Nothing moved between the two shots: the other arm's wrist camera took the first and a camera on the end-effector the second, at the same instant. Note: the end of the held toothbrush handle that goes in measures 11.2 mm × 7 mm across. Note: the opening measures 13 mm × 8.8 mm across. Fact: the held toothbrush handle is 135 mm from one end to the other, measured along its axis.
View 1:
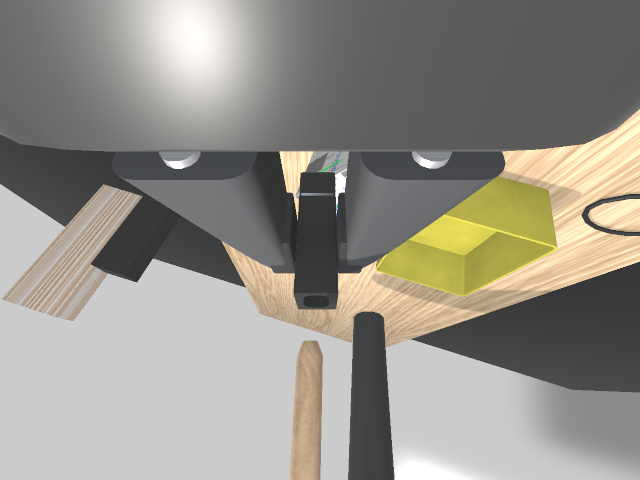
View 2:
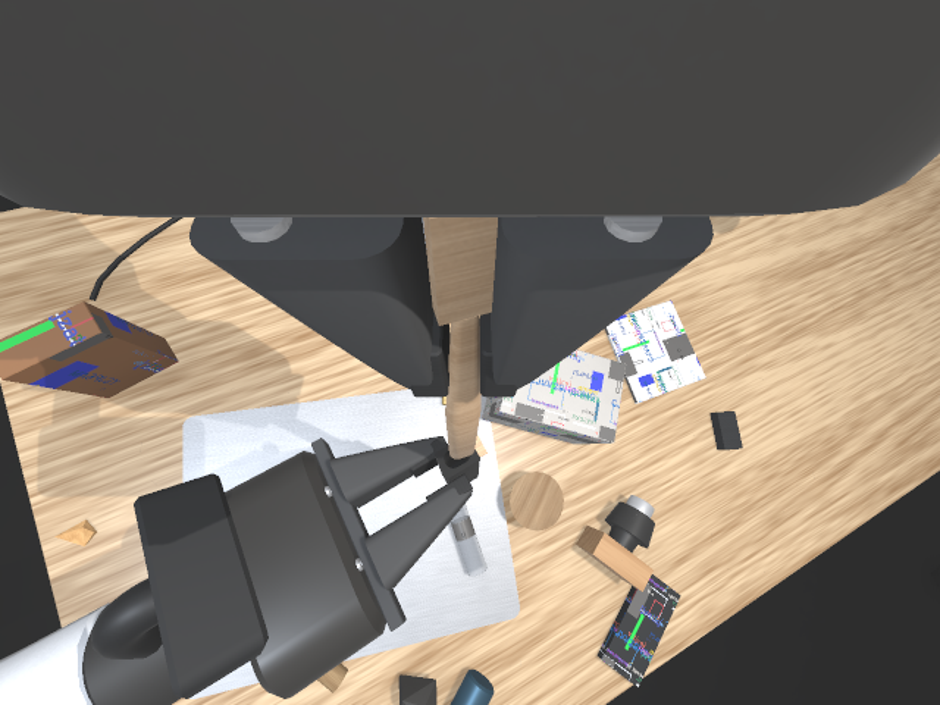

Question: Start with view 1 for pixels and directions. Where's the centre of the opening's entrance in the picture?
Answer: (316, 301)
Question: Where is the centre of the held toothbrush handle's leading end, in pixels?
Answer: (310, 341)
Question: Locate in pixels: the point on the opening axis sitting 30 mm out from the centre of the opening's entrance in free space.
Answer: (314, 413)
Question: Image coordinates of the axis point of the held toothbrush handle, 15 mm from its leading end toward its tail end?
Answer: (307, 399)
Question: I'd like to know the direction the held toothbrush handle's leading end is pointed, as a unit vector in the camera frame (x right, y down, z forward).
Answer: [0.02, -0.88, 0.47]
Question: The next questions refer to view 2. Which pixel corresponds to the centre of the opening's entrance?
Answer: (457, 456)
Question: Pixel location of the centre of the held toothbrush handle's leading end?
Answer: (462, 451)
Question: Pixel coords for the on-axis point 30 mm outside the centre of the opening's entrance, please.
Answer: (455, 438)
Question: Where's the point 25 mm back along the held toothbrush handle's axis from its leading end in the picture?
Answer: (462, 436)
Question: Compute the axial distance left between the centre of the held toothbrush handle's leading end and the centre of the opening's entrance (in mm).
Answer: 12
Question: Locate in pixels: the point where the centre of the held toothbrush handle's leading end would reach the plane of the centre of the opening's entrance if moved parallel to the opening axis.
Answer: (462, 457)
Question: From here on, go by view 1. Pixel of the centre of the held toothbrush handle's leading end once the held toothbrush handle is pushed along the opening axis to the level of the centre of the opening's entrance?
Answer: (311, 303)
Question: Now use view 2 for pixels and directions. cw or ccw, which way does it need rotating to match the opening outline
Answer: ccw
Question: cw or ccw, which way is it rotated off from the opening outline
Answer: cw
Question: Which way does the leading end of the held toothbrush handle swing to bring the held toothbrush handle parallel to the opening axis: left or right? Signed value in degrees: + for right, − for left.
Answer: 1.4
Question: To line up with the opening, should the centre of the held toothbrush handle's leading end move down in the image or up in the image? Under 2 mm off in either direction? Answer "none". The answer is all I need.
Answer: none
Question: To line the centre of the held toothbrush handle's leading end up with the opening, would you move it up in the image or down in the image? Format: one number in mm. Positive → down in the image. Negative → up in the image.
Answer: -1
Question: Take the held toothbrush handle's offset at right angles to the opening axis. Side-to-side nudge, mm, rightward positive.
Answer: -2 mm
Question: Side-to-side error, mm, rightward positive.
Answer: 2 mm
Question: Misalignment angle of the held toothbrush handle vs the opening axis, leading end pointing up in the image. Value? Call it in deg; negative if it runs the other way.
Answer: 0.4
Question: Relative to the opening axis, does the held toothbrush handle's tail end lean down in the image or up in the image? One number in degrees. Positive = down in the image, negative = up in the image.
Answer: 0.4
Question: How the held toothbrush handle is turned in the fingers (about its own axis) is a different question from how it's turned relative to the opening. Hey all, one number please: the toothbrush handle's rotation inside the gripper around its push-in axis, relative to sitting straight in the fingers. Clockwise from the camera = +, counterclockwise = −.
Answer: -18.5°
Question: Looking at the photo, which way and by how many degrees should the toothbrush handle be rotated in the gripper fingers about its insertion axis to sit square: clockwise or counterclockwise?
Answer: clockwise, 18.5°
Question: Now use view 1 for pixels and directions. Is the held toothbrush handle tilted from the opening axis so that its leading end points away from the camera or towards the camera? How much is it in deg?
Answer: 1.1 degrees towards
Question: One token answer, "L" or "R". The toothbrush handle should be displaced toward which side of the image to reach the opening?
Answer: R
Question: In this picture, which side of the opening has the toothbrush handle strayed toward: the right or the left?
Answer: It has strayed toward the left.
